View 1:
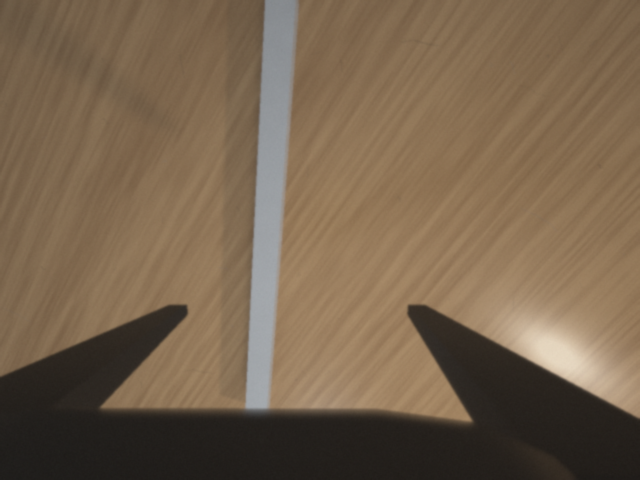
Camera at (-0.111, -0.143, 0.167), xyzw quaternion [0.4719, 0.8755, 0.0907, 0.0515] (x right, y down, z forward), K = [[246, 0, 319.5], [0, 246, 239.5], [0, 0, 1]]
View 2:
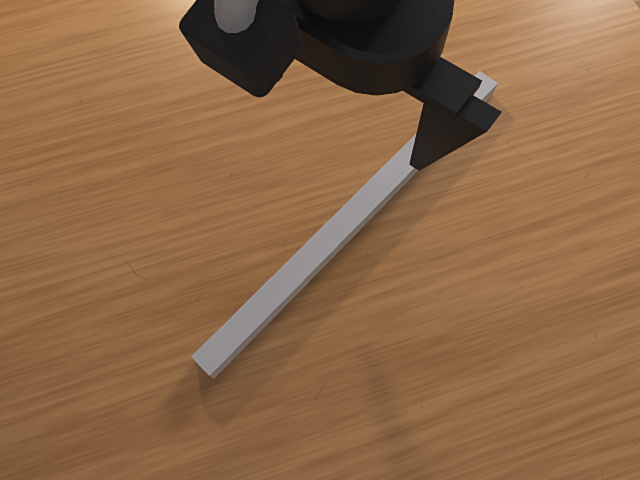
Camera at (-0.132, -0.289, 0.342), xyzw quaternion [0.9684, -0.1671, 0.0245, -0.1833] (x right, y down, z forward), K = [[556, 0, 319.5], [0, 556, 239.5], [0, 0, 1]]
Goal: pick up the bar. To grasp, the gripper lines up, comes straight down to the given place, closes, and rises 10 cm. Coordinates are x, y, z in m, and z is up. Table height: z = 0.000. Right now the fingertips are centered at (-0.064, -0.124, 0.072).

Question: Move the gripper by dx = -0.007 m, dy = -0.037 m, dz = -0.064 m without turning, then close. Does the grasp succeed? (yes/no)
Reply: yes

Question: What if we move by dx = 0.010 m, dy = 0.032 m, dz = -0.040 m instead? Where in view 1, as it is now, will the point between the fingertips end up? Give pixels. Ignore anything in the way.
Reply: (340, 316)

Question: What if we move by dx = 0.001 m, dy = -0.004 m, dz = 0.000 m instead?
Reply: (287, 305)

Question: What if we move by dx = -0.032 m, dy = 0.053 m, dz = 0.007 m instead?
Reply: (454, 324)

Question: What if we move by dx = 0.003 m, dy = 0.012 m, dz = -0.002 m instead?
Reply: (317, 326)
